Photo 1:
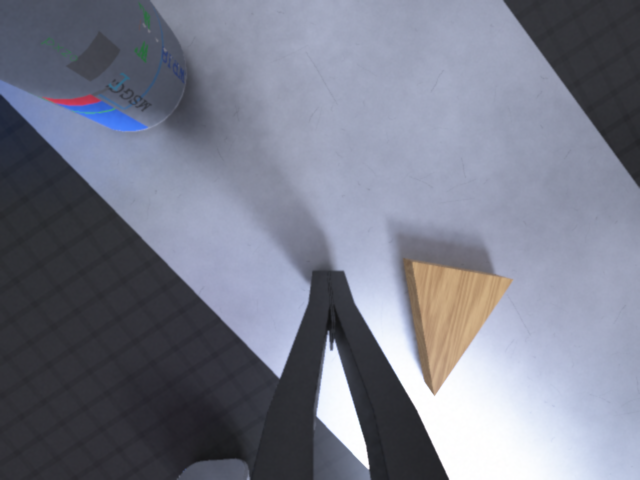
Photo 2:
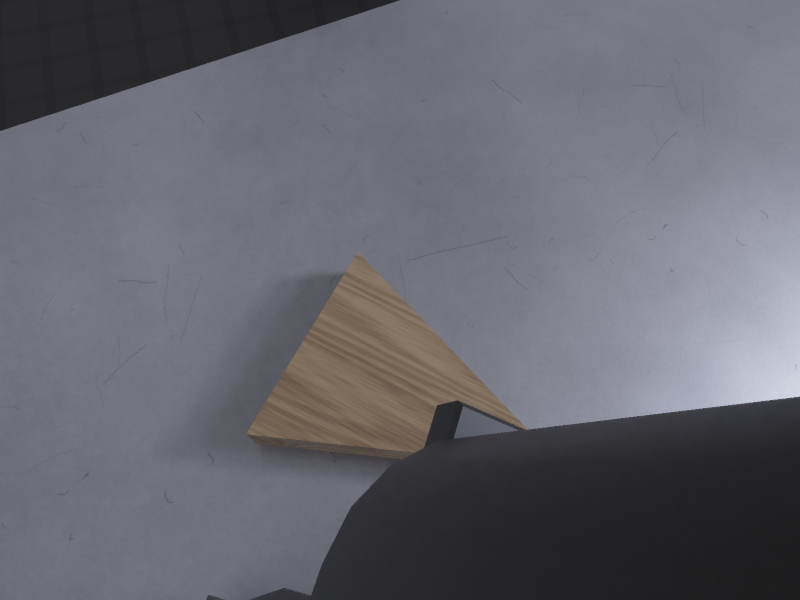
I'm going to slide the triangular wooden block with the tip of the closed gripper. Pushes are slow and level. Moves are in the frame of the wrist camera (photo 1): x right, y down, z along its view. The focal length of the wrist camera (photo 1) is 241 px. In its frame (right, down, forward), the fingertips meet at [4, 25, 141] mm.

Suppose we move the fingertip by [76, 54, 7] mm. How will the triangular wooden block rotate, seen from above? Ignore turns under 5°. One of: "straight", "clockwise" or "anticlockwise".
anticlockwise
